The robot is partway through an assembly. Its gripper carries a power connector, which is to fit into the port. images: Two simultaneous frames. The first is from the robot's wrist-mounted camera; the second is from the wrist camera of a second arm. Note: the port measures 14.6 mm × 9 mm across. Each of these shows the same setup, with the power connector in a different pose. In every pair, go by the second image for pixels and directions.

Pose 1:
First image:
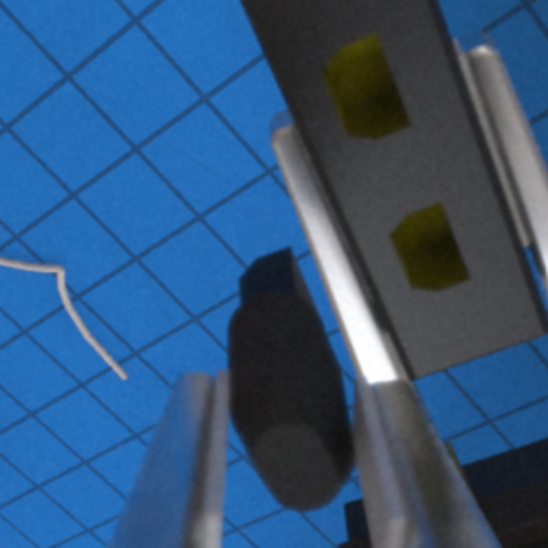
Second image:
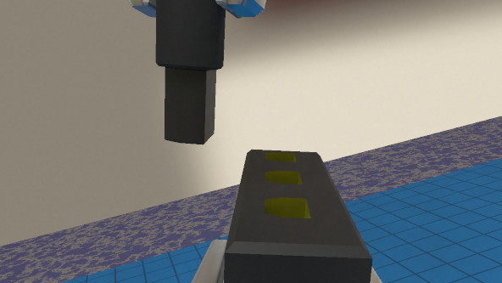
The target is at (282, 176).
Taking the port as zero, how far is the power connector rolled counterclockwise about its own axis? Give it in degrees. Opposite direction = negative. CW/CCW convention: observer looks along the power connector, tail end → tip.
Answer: -2.3
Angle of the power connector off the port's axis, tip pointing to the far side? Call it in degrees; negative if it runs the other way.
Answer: 0.5

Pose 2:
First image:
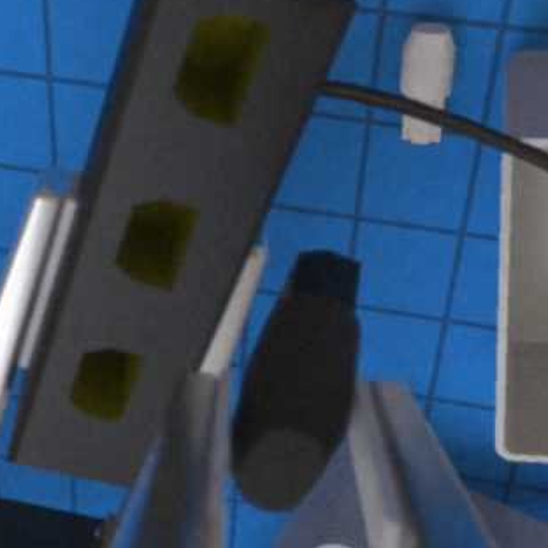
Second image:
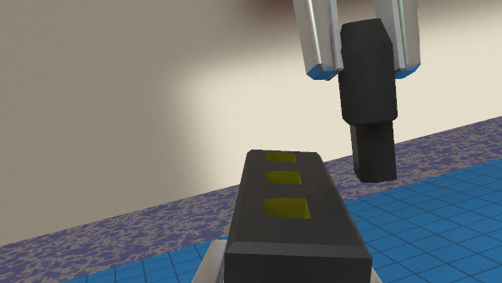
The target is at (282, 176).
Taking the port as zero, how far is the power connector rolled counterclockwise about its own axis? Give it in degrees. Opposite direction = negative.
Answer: 0.1
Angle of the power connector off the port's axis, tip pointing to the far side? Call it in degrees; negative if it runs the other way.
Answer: 1.5

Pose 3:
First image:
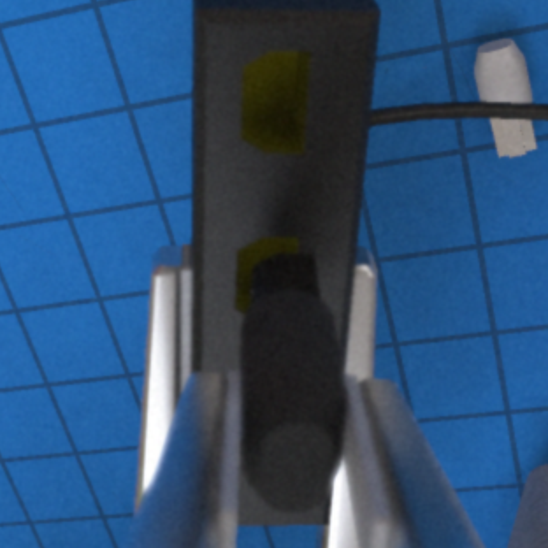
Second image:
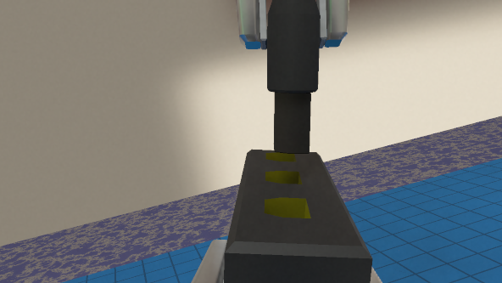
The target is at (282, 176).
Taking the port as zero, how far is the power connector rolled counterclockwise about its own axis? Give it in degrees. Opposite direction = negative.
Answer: 0.0
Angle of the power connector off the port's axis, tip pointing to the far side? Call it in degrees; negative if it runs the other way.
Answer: 0.2

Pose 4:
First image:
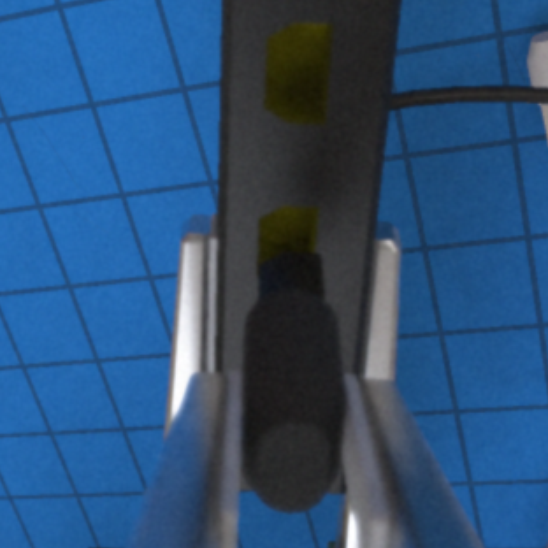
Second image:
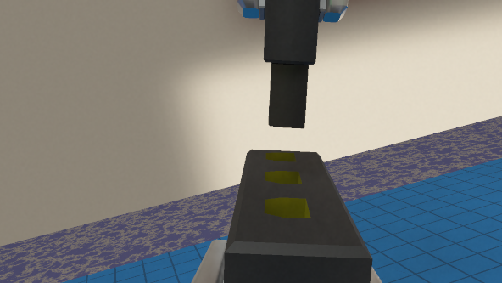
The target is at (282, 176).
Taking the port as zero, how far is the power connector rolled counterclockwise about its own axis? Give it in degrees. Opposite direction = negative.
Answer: 0.0
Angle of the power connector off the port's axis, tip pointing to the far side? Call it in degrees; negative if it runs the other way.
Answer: 0.0

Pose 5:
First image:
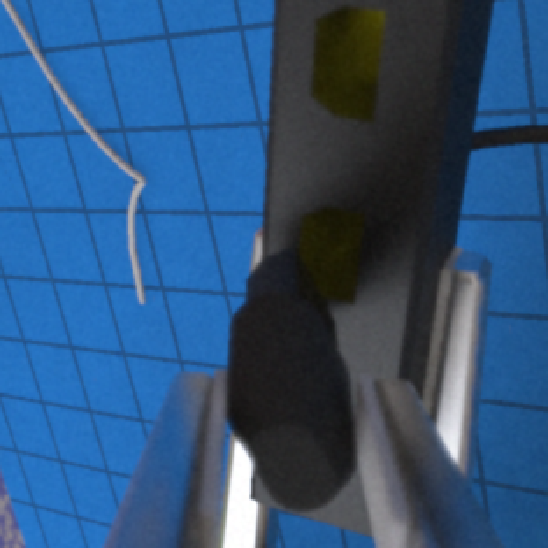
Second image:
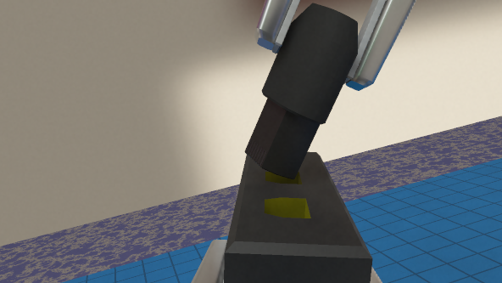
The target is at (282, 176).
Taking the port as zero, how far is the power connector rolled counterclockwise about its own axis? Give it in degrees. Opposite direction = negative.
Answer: 28.2
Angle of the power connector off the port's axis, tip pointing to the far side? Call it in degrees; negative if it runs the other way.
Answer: 1.1

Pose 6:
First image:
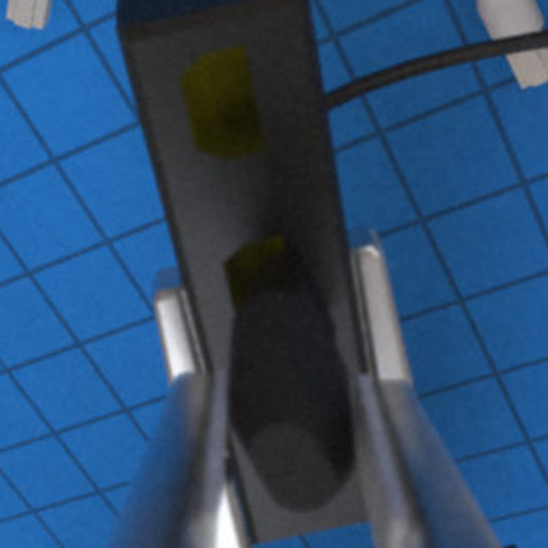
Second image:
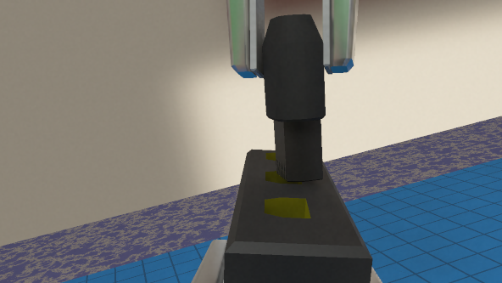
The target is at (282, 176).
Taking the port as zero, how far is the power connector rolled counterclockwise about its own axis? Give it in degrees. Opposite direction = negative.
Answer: 13.4
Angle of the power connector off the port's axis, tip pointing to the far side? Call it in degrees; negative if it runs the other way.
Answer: -0.6
